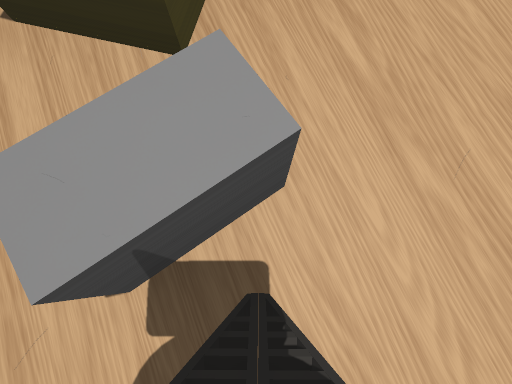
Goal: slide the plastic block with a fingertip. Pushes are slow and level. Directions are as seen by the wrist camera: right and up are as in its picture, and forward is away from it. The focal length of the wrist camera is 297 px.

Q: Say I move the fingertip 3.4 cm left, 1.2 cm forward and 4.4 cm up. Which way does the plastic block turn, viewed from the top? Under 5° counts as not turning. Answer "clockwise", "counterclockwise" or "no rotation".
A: no rotation

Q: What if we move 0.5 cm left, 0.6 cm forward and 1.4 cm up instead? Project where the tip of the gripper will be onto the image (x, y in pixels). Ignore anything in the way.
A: (246, 267)
